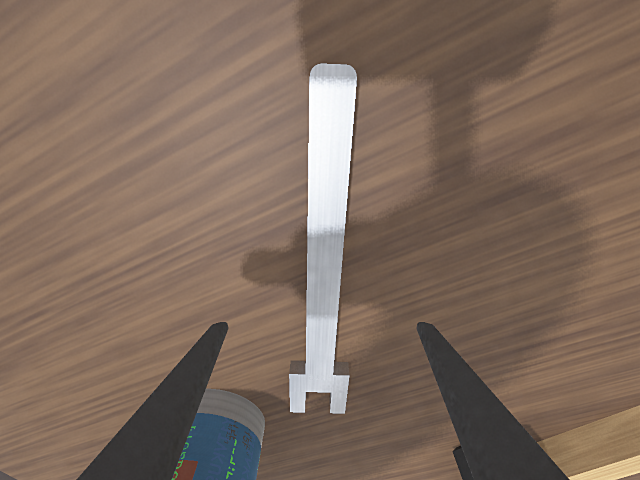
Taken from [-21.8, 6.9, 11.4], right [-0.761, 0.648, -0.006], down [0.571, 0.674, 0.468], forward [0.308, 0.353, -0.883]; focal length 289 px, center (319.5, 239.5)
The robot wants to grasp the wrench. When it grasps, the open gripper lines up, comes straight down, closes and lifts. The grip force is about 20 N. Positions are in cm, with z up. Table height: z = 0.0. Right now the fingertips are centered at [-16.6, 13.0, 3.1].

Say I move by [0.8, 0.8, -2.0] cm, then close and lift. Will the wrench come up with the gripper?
No

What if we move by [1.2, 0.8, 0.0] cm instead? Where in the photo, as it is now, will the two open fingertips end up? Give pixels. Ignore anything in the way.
[224, 352] and [402, 352]

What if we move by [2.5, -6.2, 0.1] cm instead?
[35, 257] and [252, 257]

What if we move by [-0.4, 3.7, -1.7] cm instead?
[303, 340] and [455, 340]

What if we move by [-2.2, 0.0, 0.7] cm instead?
[266, 308] and [480, 309]

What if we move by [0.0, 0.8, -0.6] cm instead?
[246, 326] and [422, 326]

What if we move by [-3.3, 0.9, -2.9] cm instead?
[310, 254] and [472, 254]

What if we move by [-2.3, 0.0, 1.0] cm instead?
[264, 316] and [486, 316]

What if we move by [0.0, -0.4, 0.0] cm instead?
[221, 320] and [411, 320]
